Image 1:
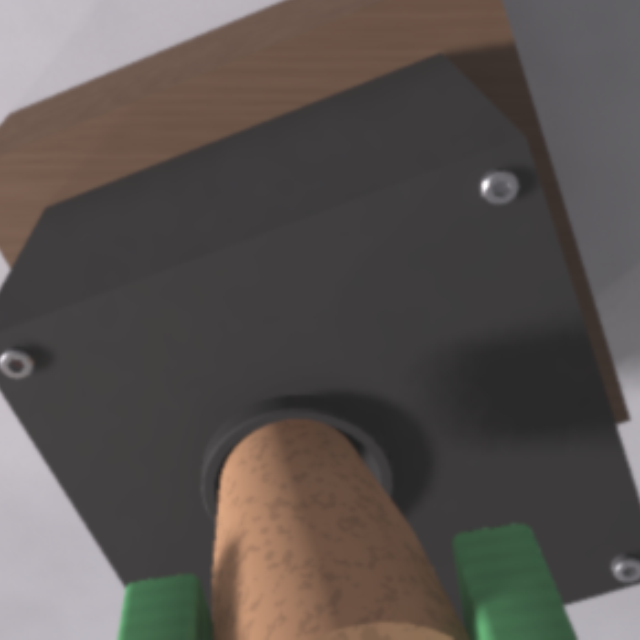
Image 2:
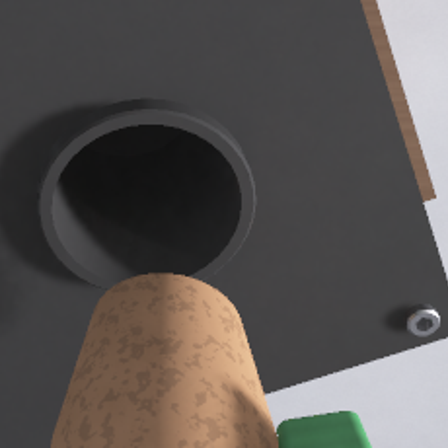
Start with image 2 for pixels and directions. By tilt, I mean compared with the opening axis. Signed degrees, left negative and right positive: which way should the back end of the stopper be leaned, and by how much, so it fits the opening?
+8°
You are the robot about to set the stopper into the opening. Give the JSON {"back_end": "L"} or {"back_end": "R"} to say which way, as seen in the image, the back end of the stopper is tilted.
{"back_end": "L"}
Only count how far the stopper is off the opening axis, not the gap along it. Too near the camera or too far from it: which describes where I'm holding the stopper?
Too far from it.
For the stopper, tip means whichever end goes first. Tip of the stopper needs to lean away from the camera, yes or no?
Yes
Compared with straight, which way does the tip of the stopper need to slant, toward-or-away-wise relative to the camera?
Away from the camera
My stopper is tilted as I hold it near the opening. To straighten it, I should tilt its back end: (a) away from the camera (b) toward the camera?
b
